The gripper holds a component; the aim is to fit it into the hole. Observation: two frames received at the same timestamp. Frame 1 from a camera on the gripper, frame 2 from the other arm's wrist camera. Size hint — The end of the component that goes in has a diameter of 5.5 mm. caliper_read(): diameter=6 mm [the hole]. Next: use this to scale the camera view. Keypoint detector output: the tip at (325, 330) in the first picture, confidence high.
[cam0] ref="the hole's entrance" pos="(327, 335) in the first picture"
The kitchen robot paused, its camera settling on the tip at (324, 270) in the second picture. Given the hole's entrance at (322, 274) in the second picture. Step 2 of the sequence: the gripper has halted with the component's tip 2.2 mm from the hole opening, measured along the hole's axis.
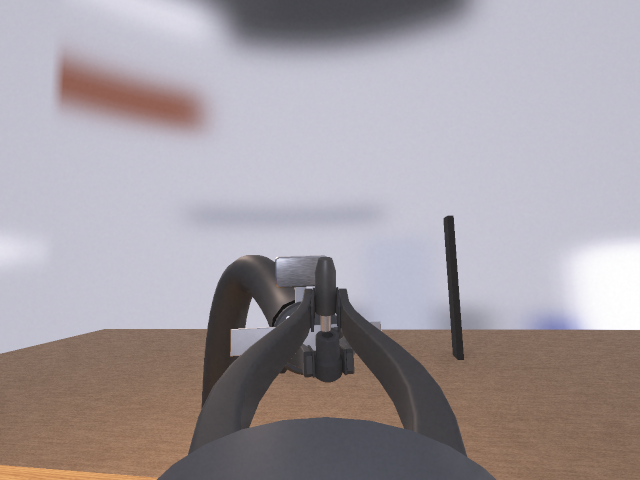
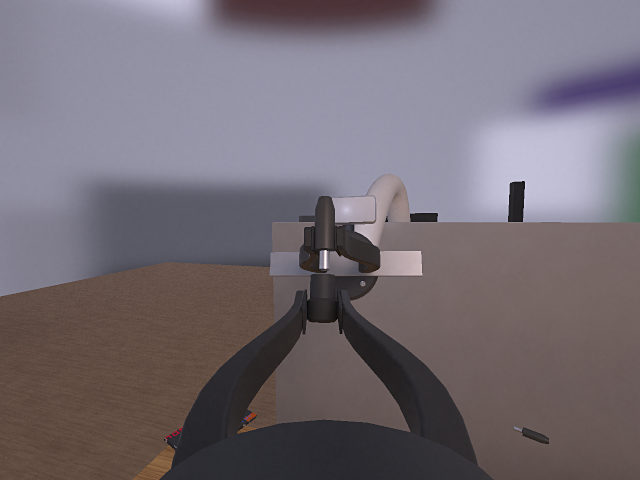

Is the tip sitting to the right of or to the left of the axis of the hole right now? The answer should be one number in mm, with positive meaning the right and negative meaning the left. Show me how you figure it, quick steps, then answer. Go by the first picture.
Tip at (325, 330), hole at (327, 335)
Gap along the axis ≈ 2.2 mm
Pushed straight in, it lands at (325, 334)
Its miss has a component of 1.9 px to the left
Scale that way ≈ 1.86 px/mm
Offset = 1.9 / 1.86 = 1.0 mm
Final answer: -1.0
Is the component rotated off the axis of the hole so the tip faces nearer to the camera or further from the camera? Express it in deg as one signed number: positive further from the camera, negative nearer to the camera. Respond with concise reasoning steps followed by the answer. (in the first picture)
If it were straight, the component would be seen about 62° from end-on
It's seen about 62° from end-on
Its back end leans 62 - 62 = 0°
Final answer: 0
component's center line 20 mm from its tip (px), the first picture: (325, 295)
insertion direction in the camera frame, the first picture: [0.01, 0.98, 0.20]
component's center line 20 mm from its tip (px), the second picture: (324, 233)
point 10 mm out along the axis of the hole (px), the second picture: (322, 256)
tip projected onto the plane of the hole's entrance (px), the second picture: (324, 274)
